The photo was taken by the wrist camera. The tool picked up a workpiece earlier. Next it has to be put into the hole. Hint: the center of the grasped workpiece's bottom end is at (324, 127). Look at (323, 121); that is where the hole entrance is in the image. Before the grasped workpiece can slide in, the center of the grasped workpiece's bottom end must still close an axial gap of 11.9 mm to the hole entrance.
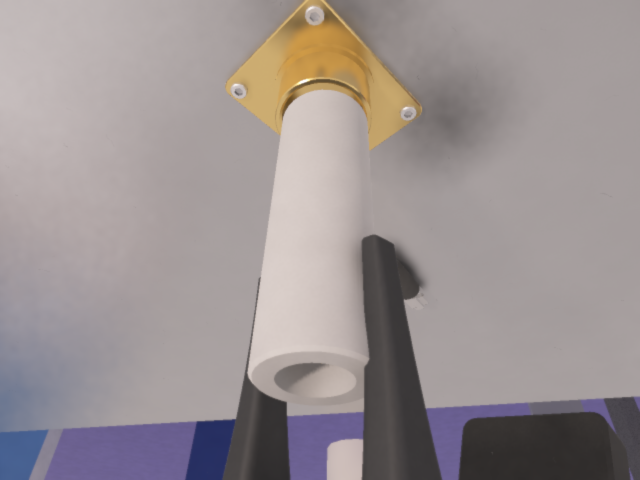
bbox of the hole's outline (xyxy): [281, 84, 364, 154]
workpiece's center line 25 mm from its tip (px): (323, 174)
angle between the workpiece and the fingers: 16°
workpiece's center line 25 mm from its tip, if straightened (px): (323, 174)
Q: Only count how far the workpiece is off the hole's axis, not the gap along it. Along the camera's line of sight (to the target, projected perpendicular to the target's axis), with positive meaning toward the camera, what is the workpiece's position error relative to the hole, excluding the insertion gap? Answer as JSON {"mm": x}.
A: {"mm": 5.9}
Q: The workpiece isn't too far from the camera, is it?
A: No, it isn't.
